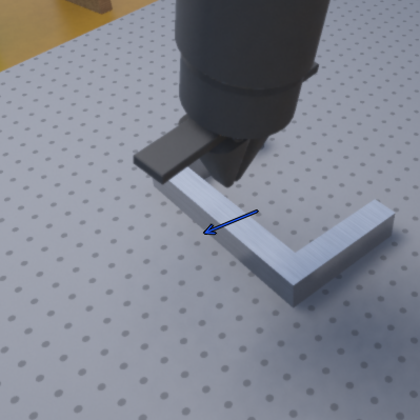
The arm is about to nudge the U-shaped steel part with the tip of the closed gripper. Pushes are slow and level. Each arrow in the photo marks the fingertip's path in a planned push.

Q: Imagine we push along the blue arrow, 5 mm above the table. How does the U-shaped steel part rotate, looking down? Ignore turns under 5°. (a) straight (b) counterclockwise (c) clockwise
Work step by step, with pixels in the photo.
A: The push goes from [256, 211] to [205, 232].
In the photo, it goes mostly left.
The center of mass is at [252, 208]. Projected to the push's height, it's at [252, 214].
The push's line passes through the center of mass.
Pushing left, through the center of mass, slides it with almost no turn.
Answer: a
